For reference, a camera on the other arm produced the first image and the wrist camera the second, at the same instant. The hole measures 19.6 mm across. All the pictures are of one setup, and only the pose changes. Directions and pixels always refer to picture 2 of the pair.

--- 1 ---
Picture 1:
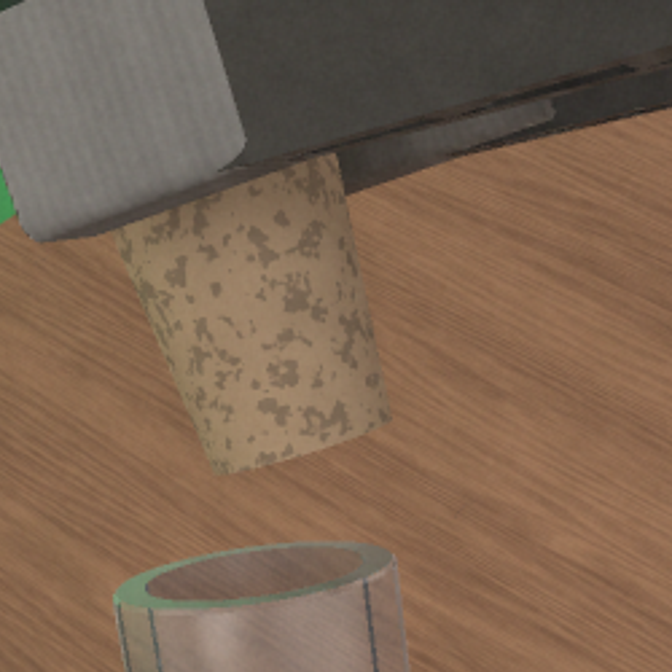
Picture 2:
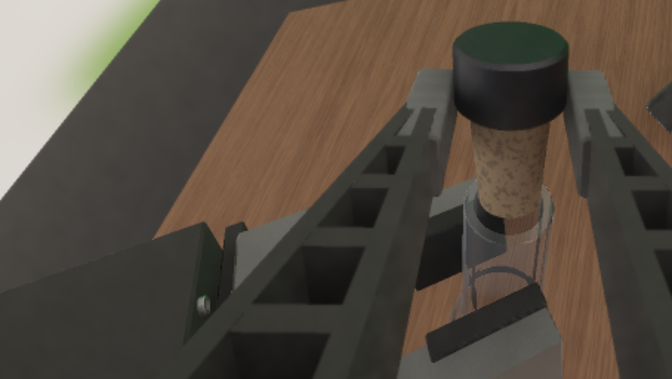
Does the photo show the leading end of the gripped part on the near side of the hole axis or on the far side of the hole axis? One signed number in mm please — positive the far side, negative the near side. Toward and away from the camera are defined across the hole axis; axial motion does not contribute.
-6
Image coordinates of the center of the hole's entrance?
(508, 203)
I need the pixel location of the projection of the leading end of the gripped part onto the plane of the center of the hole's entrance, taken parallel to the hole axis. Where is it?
(507, 223)

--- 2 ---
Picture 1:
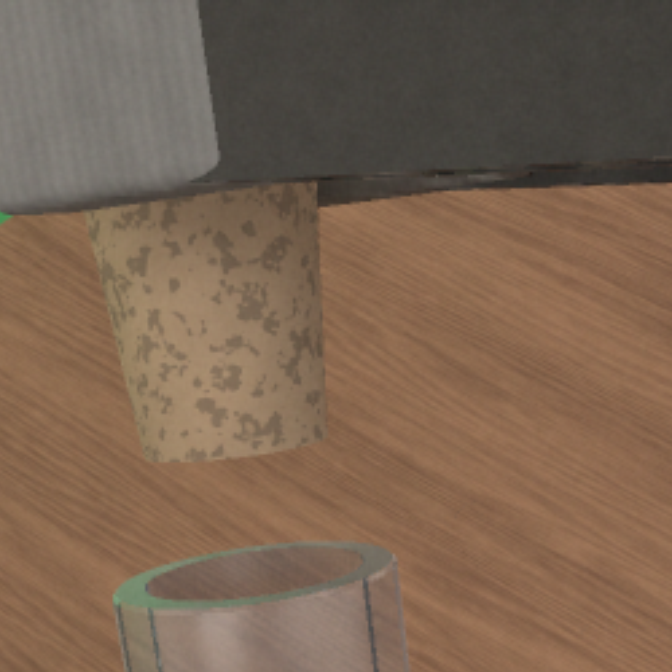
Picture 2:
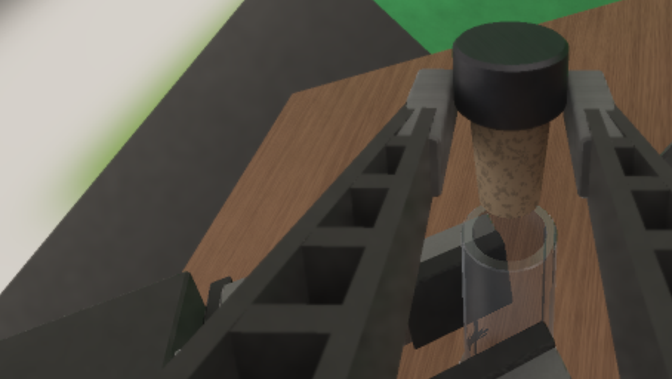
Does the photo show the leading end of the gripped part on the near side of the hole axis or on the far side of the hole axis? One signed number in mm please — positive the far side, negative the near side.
0
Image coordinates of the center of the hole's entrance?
(509, 230)
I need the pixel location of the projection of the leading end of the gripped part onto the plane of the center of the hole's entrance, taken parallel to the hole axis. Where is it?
(509, 230)

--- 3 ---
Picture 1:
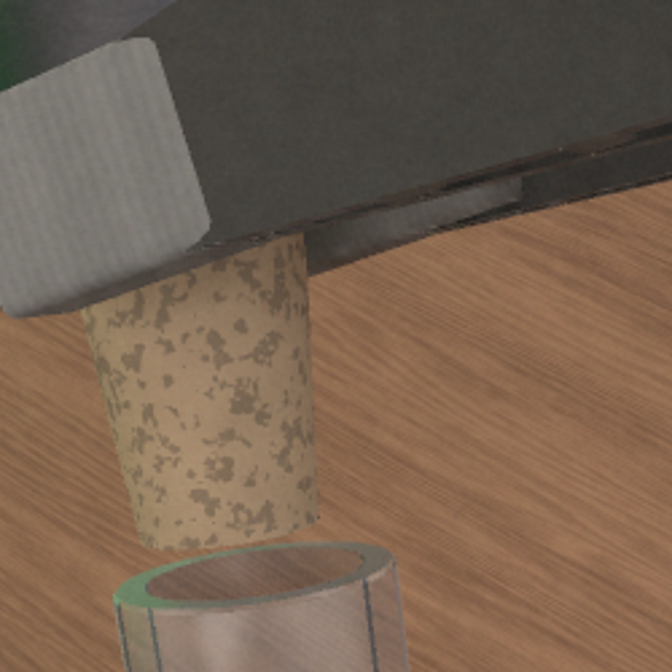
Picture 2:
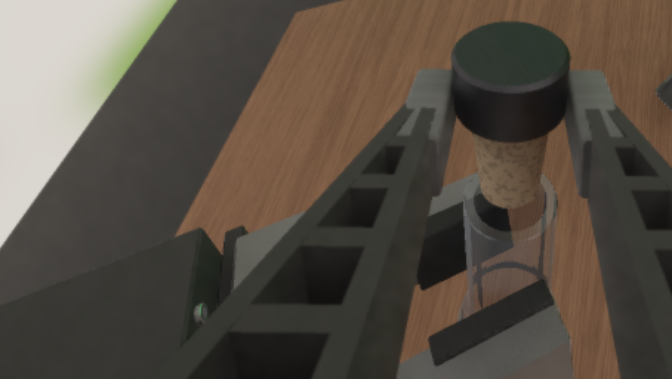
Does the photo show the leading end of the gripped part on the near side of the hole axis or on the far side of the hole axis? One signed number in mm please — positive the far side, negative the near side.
2
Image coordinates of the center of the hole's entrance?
(510, 198)
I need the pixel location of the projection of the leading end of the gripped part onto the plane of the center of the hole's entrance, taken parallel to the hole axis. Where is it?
(509, 193)
